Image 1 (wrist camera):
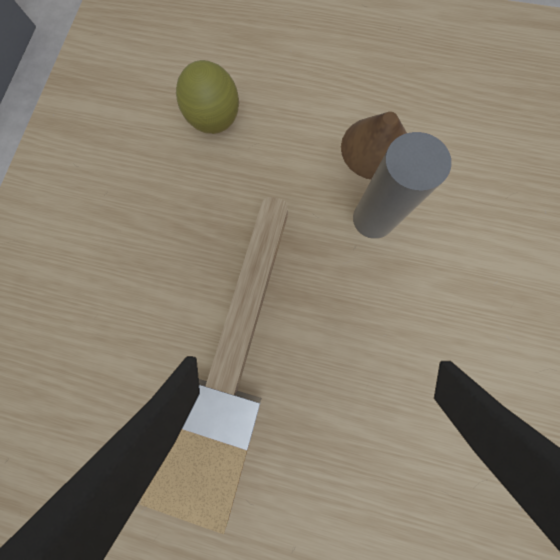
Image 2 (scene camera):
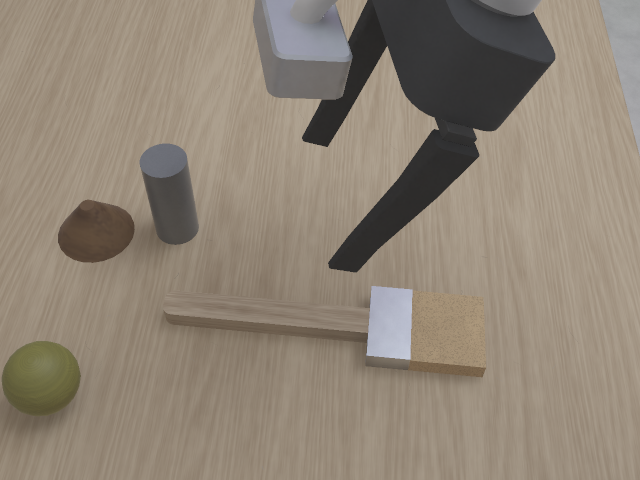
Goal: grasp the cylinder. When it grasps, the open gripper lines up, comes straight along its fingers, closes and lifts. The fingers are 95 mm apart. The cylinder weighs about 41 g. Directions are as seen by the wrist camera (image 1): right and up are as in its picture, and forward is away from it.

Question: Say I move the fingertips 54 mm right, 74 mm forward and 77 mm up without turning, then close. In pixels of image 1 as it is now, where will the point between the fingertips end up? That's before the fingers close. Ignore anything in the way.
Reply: (381, 224)

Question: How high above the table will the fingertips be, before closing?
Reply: 6 mm

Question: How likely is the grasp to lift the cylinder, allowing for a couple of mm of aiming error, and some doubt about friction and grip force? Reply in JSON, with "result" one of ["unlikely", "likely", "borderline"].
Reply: {"result": "likely"}

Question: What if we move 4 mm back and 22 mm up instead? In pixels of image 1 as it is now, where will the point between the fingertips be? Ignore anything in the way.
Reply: (316, 326)

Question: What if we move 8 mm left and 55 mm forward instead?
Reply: (289, 345)
